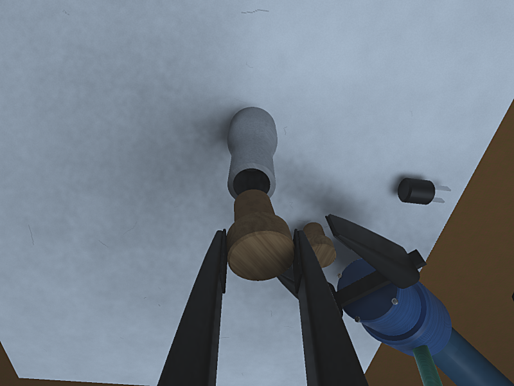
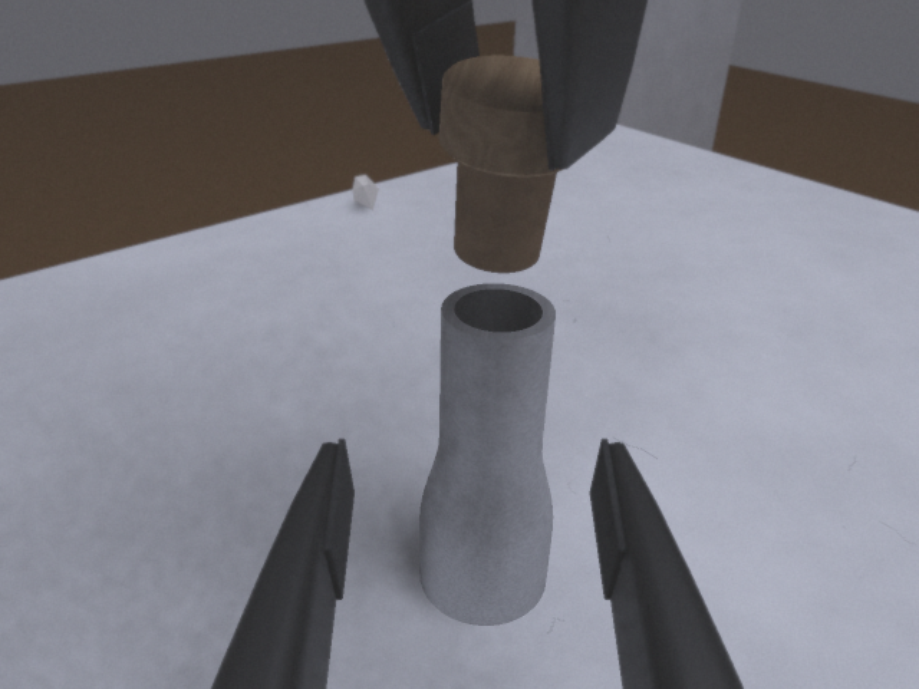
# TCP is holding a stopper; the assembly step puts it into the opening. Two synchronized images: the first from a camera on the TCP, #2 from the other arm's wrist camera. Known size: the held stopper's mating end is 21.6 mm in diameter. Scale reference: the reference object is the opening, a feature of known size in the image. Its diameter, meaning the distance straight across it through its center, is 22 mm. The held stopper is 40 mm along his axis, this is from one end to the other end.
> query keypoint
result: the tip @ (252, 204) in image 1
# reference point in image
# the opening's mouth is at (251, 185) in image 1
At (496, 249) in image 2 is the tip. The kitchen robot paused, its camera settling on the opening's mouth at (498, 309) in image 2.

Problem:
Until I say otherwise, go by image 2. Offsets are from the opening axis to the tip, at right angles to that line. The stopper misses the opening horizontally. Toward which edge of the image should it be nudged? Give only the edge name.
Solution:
right
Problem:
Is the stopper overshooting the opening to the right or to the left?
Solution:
left
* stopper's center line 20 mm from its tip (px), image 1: (256, 228)
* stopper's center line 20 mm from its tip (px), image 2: (506, 170)
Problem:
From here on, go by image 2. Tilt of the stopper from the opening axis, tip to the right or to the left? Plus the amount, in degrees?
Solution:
3 degrees left
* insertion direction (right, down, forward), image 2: [-0.02, 0.85, 0.53]
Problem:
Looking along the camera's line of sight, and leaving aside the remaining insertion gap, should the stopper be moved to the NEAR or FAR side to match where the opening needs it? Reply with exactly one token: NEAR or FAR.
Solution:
FAR
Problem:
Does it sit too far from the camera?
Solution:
No.
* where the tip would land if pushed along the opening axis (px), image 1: (252, 188)
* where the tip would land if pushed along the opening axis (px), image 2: (493, 314)
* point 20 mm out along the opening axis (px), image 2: (502, 235)
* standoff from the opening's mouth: 17.3 mm
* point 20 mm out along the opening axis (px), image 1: (251, 203)
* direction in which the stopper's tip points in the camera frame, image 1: [-0.11, -0.55, 0.83]
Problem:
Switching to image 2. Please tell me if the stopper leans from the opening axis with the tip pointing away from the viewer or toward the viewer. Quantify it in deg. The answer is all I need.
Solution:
6 degrees away
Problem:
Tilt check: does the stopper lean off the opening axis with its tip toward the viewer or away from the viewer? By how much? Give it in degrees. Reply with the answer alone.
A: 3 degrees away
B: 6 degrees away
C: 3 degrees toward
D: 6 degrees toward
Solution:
B
